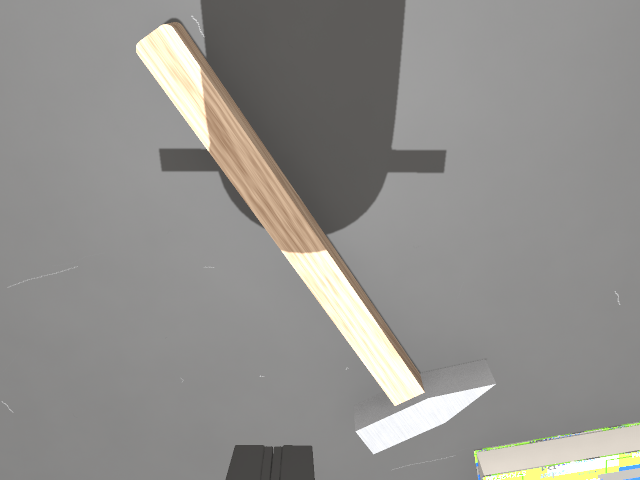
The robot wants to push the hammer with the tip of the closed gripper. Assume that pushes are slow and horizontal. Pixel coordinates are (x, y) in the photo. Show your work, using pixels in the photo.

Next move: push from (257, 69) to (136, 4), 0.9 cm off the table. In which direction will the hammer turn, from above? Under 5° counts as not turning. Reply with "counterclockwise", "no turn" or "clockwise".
Center of mass: (397, 384)
Looking along the push, its line passes 12.8 cm right of the center of mass.
The fingertip meets that side 60° from head-on, so it slides along it, and the force ends up near the center of mass.
Answer: no turn
